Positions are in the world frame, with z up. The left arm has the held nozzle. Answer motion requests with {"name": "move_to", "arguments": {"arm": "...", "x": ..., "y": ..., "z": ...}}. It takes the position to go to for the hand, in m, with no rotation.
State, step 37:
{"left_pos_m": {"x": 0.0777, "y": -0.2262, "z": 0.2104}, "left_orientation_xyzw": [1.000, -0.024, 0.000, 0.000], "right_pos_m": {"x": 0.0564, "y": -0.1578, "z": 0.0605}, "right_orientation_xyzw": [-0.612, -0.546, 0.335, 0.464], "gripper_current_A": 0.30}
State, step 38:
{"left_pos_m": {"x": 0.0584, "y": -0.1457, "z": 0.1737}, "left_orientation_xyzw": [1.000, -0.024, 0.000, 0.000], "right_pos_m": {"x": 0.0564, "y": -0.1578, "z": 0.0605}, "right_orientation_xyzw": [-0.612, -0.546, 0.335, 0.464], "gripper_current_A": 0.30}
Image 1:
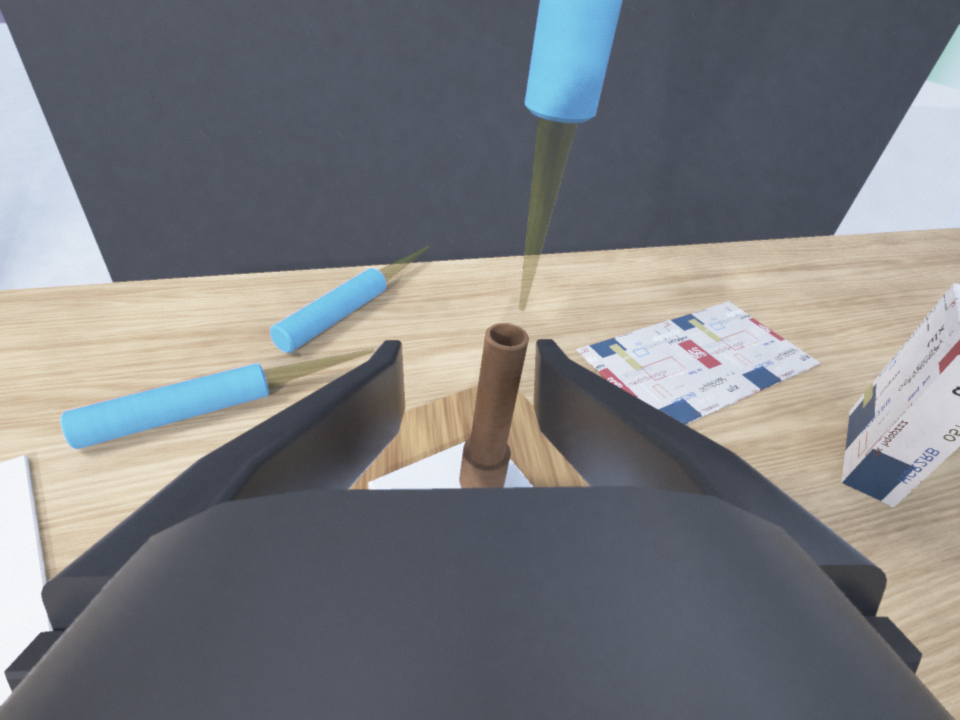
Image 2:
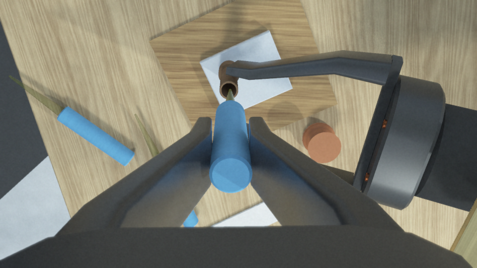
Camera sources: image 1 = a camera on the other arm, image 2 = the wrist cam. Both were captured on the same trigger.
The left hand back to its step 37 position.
{"name": "move_to", "arguments": {"arm": "left", "x": 0.0777, "y": -0.2262, "z": 0.2104}}
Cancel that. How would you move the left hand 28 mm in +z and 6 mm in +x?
{"name": "move_to", "arguments": {"arm": "left", "x": 0.0644, "y": -0.1457, "z": 0.2017}}
